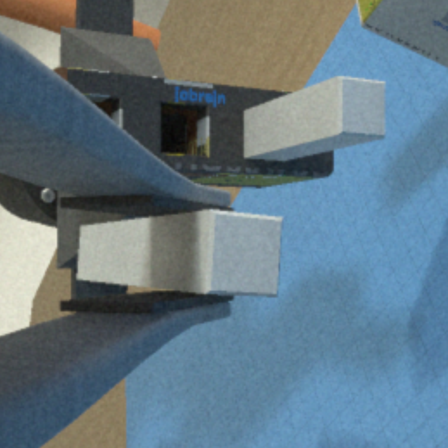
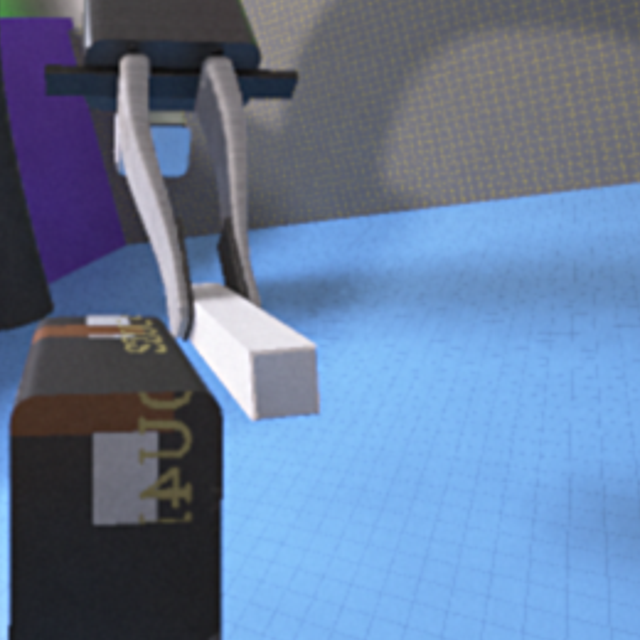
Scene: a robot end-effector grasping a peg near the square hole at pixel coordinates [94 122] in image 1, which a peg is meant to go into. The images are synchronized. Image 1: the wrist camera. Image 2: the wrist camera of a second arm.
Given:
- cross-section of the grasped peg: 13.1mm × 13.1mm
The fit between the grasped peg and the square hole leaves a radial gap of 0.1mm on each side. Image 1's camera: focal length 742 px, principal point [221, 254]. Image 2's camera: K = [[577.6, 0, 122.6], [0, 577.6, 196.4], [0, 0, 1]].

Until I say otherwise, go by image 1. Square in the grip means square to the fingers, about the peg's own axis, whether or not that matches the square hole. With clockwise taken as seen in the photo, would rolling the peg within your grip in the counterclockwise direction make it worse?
No
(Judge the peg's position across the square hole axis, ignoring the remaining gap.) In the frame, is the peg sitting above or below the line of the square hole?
Below
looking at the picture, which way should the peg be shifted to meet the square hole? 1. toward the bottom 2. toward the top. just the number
2
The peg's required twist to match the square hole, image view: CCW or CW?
CCW
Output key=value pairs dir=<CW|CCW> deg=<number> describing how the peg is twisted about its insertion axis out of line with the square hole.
dir=CW deg=4
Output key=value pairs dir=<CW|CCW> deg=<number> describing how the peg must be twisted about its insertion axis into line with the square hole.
dir=CCW deg=4
